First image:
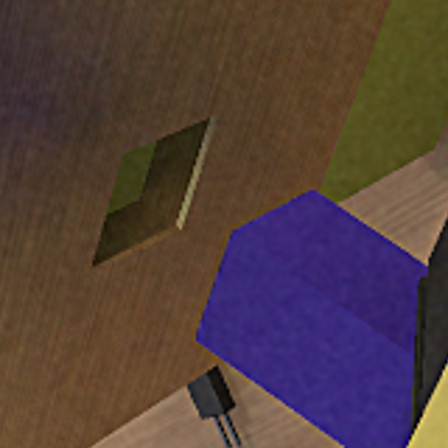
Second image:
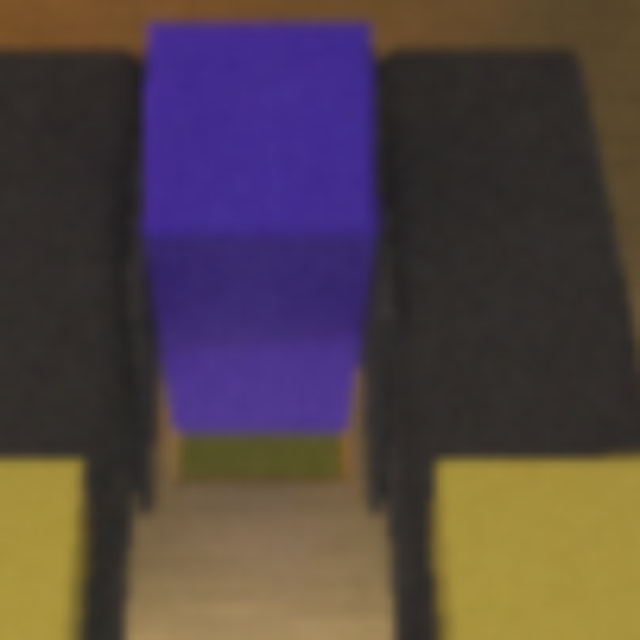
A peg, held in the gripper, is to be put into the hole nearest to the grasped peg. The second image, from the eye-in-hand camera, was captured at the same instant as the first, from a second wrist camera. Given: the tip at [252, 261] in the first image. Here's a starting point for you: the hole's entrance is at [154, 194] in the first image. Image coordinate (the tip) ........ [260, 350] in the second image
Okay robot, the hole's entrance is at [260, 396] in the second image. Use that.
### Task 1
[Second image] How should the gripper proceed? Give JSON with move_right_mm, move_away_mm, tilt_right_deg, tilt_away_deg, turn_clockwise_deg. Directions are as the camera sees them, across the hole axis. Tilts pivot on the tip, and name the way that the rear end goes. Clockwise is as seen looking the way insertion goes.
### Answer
{"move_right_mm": 0.0, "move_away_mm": -0.1, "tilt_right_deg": 0, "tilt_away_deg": 0, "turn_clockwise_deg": 0}

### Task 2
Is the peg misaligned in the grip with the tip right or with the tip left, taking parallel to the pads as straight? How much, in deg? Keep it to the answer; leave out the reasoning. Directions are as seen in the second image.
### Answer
0.0°
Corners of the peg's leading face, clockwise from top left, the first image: [229, 229], [310, 186], [271, 290], [192, 338]
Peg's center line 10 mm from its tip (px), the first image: [341, 323]
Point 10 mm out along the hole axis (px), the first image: [241, 254]
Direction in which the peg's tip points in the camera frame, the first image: [-0.81, -0.55, 0.21]
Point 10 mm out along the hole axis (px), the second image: [259, 356]
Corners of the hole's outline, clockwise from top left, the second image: [178, 317], [341, 317], [343, 476], [176, 476]
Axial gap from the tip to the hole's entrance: 11 mm
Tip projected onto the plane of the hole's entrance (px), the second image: [260, 395]
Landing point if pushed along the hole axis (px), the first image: [154, 194]
